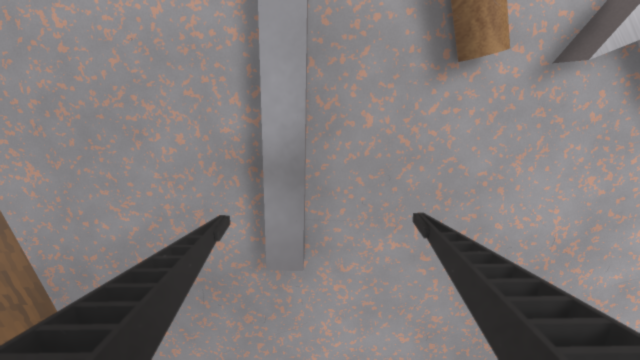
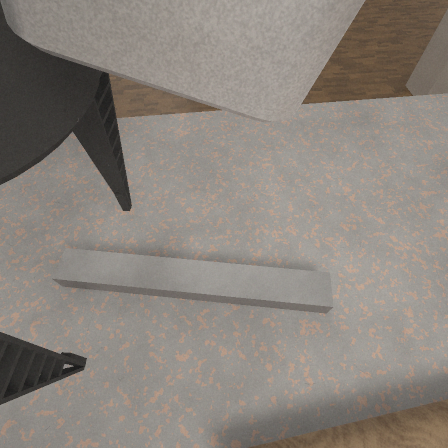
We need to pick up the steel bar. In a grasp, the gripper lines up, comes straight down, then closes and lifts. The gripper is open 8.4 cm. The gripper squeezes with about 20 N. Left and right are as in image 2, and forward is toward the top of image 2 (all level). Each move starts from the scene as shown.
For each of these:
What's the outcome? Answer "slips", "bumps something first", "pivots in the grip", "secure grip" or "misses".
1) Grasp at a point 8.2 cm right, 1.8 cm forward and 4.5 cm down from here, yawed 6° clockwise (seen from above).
misses
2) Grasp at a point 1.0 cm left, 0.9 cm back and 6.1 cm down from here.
bumps something first
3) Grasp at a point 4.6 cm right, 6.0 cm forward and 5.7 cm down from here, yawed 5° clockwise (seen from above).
bumps something first
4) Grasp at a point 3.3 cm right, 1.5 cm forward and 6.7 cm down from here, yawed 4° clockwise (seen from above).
bumps something first
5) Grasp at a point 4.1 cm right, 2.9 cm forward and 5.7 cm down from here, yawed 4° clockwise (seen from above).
secure grip
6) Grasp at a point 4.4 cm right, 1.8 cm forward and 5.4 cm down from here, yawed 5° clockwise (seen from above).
secure grip
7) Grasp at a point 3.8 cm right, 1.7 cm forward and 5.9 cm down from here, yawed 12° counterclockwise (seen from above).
secure grip
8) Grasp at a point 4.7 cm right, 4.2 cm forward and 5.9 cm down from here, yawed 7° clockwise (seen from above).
secure grip
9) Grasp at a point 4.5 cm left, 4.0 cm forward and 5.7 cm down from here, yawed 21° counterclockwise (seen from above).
pivots in the grip
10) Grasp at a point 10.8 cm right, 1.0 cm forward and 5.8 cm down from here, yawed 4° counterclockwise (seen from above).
pivots in the grip
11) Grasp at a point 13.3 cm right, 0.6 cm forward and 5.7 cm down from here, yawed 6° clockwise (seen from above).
pivots in the grip
